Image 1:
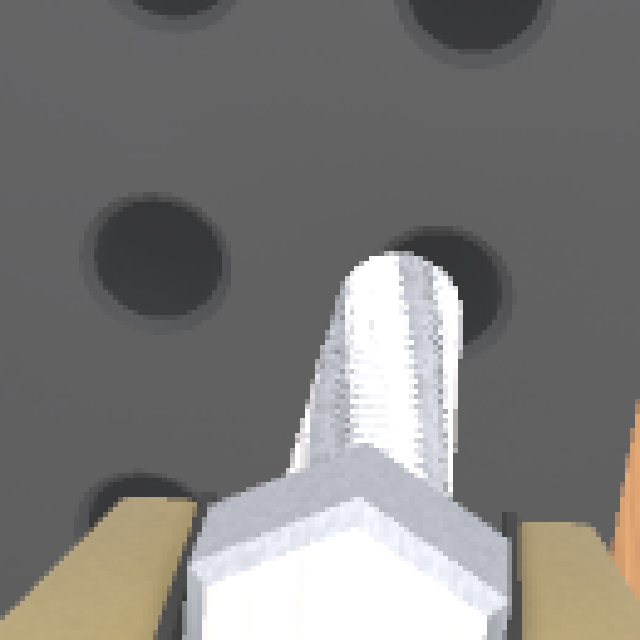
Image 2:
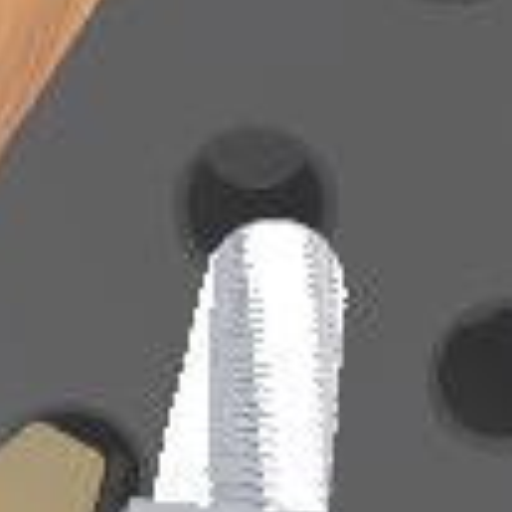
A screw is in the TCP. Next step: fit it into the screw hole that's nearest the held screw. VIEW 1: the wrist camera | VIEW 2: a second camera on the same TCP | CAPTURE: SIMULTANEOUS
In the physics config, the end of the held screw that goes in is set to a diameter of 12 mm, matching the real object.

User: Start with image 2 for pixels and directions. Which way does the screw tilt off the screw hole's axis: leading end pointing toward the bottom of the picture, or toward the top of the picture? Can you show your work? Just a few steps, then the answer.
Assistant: Leading end at [276, 281]
30 mm back along its center line: [254, 418]
If it were straight, that would be at [280, 373]
The difference has a component of 45.6 px toward the bottom of the picture
At about 13.23 px/mm, that's 45.6 / 13.23 = 3.4 mm
Its tail end leans asin(3.4 / 30) = 7° that way, so its leading end points toward the top of the picture
=> up

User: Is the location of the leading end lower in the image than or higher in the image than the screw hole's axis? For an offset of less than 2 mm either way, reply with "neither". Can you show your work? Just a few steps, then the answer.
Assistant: Leading end at [276, 281], screw hole at [256, 209]
Gap along the axis ≈ 10.4 mm
Pushed straight in, it lands at [275, 256]
Its miss has a component of 47.2 px toward the bottom of the picture
Scale that way ≈ 10.95 px/mm
Offset = 47.2 / 10.95 = 4.3 mm
=> lower

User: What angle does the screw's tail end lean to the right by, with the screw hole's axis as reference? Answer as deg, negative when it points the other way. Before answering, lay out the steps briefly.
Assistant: Leading end at [276, 281]
30 mm back along its center line: [254, 418]
If it were straight, that would be at [280, 373]
The difference has a component of 26.0 px to the left
At about 13.74 px/mm, that's 26.0 / 13.74 = 1.9 mm
Its tail end leans asin(1.9 / 30) = 4° that way, so its leading end points to the right
=> -4
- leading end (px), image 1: [398, 311]
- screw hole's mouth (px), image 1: [438, 296]
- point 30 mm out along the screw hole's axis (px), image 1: [429, 436]
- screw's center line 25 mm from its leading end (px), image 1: [384, 397]
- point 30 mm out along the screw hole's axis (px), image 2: [256, 283]
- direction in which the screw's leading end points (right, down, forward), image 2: [0.01, -0.43, 0.90]
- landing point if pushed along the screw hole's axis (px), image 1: [402, 268]

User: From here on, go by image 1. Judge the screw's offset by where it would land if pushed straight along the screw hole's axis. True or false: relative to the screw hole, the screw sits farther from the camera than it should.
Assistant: False

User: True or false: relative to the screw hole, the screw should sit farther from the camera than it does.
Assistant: True
